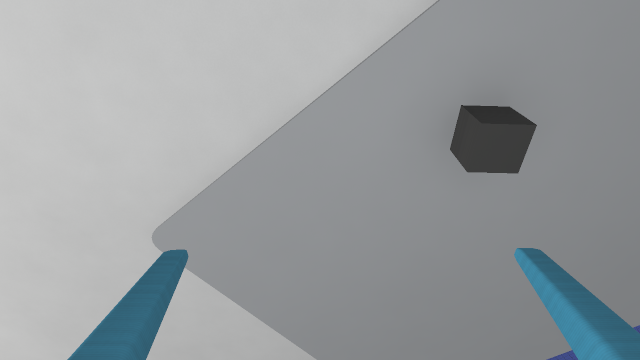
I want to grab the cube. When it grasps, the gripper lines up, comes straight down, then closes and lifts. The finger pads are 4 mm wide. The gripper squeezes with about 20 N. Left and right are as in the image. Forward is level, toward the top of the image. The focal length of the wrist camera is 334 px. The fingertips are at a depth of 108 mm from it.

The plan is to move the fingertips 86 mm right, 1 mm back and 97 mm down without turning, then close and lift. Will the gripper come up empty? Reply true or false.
false

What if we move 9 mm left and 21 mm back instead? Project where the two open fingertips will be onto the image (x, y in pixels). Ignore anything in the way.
[175, 296] and [473, 295]

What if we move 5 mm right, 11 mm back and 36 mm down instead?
[233, 213] and [477, 212]

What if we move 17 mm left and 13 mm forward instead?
[123, 221] and [472, 219]

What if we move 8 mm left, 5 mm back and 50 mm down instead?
[209, 184] and [440, 183]
